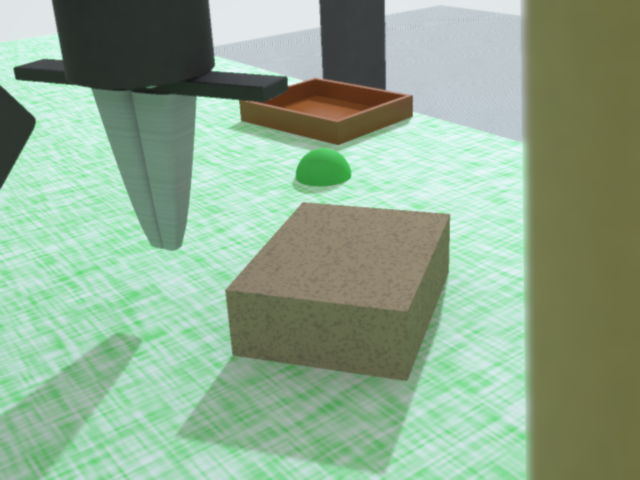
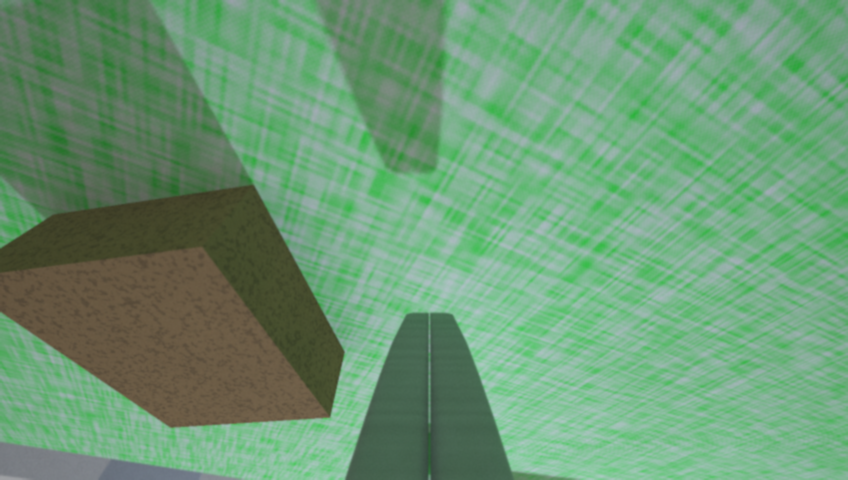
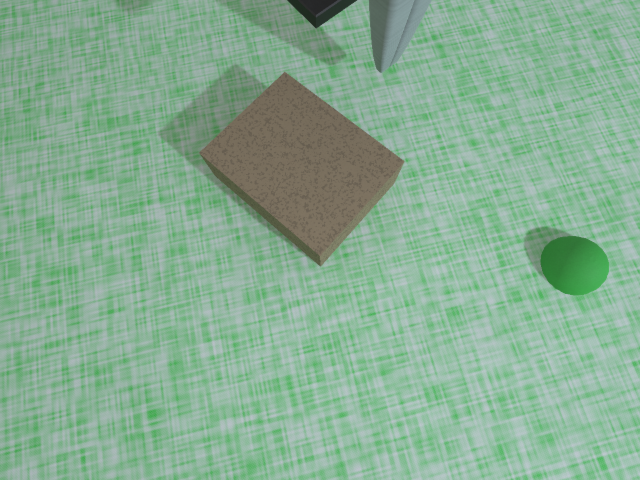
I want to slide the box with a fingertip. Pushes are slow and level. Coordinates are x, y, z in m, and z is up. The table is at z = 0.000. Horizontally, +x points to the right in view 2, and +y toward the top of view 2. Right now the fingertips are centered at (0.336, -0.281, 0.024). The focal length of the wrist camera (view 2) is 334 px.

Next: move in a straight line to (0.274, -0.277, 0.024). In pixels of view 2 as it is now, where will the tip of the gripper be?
(228, 306)

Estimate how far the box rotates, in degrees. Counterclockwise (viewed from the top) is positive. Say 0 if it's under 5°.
15
